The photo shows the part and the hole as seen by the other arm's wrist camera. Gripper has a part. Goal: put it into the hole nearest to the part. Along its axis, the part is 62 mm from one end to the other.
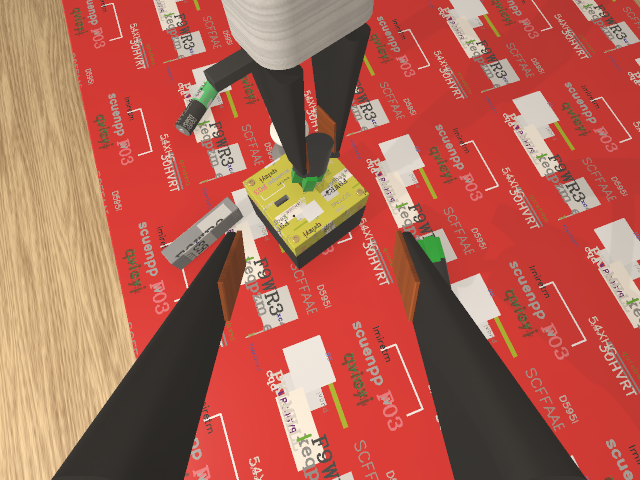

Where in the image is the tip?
(306, 178)

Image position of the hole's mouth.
(314, 177)

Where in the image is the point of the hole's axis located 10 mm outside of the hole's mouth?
(314, 172)

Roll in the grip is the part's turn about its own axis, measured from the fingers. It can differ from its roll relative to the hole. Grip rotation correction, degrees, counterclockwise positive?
+31°

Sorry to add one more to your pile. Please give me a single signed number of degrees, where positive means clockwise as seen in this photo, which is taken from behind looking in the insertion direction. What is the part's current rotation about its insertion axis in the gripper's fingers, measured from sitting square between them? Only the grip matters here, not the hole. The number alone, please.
31

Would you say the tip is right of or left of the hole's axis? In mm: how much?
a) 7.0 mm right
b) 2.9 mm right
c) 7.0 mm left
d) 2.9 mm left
c

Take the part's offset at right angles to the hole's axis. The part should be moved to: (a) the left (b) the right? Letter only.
b

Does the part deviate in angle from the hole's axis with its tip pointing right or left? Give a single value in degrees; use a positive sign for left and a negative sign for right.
9

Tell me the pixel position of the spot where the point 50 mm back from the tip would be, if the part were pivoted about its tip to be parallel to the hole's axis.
(303, 144)

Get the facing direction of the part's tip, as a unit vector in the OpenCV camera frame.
[-0.17, 0.22, 0.96]

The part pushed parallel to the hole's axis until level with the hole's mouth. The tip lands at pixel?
(306, 179)

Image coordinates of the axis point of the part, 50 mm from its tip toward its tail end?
(316, 150)

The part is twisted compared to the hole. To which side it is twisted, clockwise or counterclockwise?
Clockwise

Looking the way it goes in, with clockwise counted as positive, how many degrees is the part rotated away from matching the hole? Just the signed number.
+31

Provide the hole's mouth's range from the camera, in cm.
29.6 cm

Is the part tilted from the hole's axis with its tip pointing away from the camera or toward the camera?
away

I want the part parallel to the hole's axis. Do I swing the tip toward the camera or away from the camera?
toward
